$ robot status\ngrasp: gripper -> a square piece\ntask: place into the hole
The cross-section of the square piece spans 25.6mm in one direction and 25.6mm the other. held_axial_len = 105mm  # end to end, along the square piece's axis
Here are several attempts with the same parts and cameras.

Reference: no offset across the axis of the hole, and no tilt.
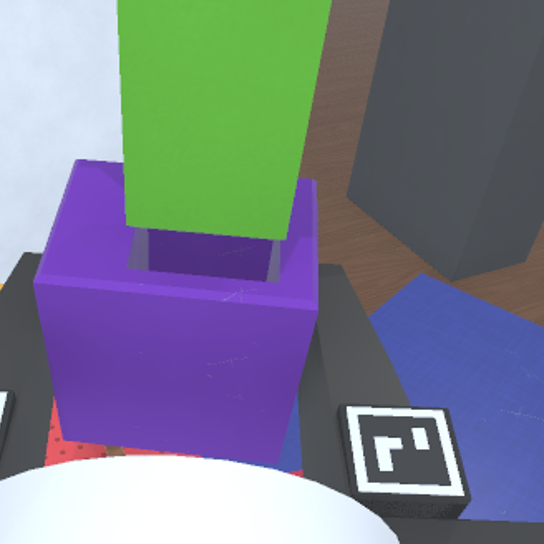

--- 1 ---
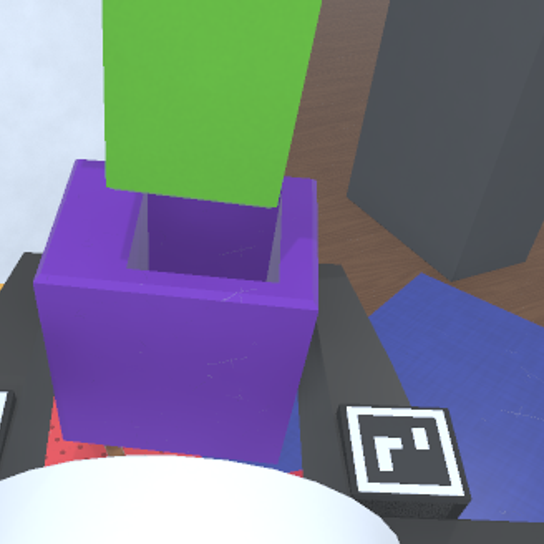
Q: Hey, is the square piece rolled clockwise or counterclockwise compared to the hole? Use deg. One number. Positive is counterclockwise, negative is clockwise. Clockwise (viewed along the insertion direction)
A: 0
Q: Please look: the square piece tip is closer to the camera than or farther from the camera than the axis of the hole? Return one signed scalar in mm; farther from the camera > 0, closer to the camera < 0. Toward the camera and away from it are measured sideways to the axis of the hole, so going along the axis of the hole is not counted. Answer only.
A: -2.1

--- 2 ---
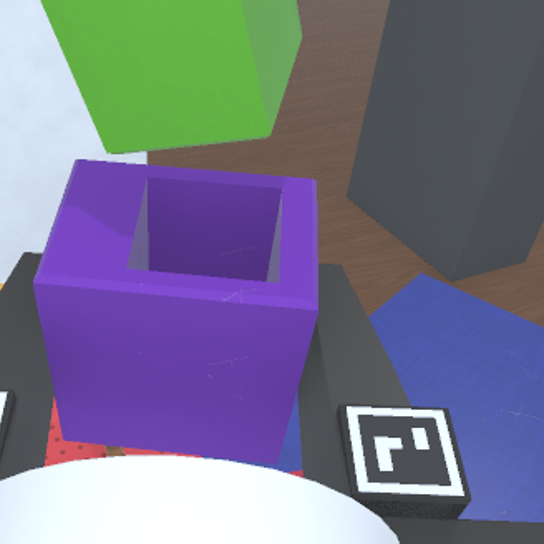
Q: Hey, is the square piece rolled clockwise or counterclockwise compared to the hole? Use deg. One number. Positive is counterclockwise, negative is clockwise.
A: -10
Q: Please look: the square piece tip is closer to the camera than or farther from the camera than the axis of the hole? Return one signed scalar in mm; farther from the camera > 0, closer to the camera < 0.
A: 1.1

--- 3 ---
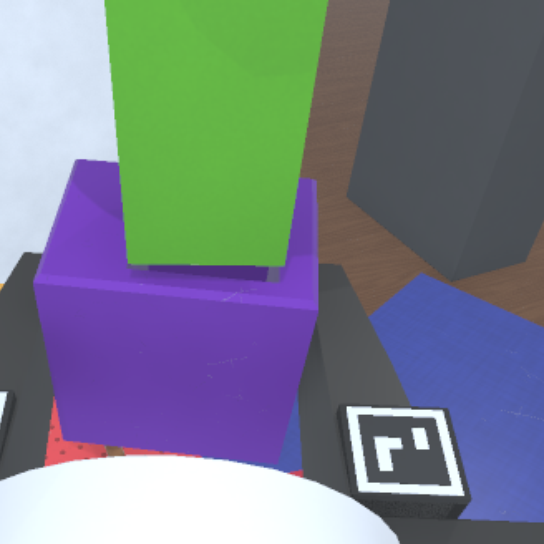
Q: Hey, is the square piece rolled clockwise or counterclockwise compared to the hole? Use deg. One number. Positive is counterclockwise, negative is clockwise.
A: 5
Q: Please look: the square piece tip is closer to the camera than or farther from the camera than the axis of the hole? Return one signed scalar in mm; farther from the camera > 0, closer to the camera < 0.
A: -2.0

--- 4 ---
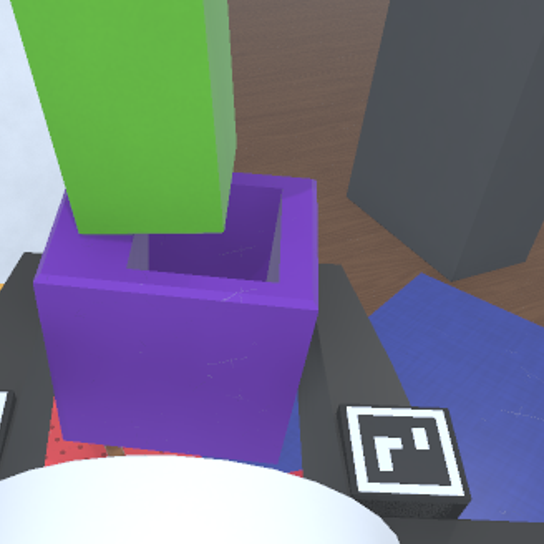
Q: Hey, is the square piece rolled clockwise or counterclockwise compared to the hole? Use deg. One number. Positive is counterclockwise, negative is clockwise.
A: -1
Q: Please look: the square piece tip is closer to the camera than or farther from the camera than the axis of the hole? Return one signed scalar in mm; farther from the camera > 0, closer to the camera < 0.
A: 6.6

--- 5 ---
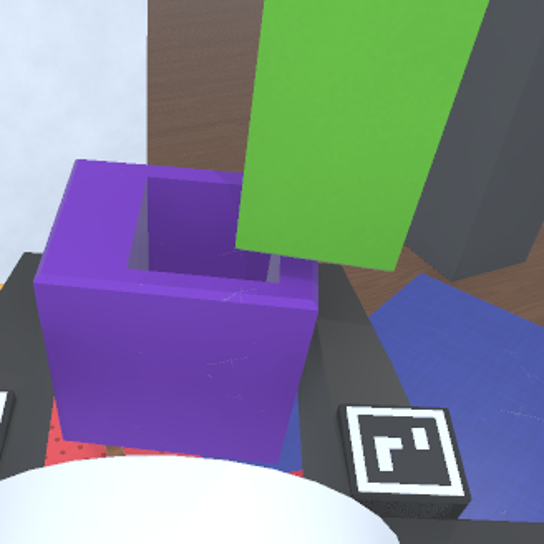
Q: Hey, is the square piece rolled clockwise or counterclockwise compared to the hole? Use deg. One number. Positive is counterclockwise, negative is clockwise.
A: -5

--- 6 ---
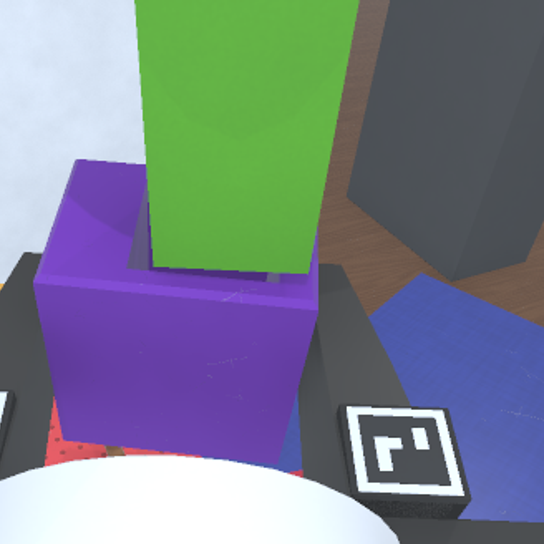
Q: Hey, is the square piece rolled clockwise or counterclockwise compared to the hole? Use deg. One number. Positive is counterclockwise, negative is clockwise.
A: 1
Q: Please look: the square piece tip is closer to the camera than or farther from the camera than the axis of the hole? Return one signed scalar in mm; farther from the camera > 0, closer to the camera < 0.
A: -1.2

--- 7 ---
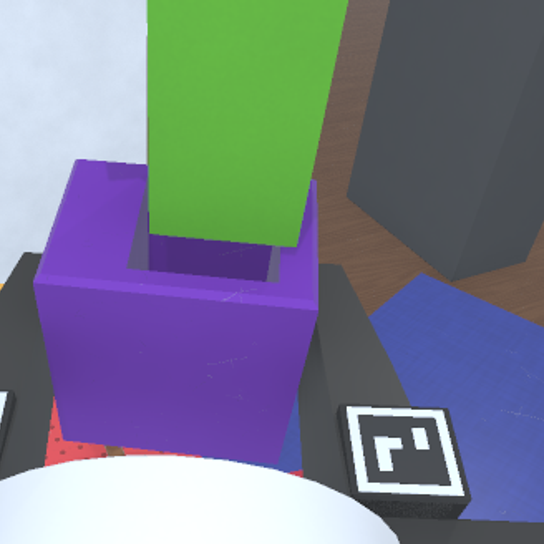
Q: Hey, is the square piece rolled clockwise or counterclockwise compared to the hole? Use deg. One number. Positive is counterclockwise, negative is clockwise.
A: 0
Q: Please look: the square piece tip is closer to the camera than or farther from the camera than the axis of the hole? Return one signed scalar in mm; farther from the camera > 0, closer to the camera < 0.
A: 6.6
